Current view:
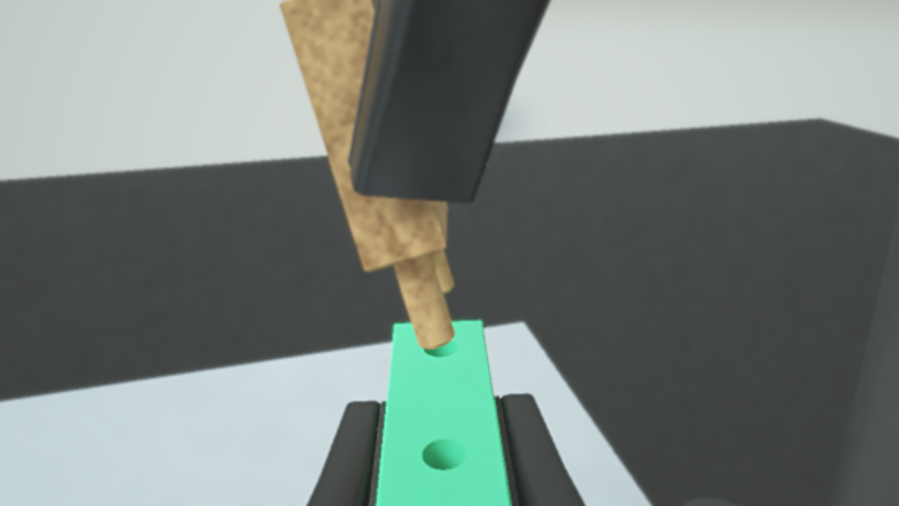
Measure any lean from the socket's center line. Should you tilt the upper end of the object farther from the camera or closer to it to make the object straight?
closer

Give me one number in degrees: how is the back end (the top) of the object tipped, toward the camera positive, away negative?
-13.3°

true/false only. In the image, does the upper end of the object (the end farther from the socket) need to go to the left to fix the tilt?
false

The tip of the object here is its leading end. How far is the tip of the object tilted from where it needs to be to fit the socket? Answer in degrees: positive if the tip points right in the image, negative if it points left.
+15.2°

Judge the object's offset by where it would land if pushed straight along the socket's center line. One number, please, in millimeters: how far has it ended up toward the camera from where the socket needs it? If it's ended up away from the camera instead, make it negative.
-2.2 mm

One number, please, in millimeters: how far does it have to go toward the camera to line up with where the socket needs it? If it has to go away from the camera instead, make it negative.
+2.2 mm

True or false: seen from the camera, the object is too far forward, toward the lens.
False
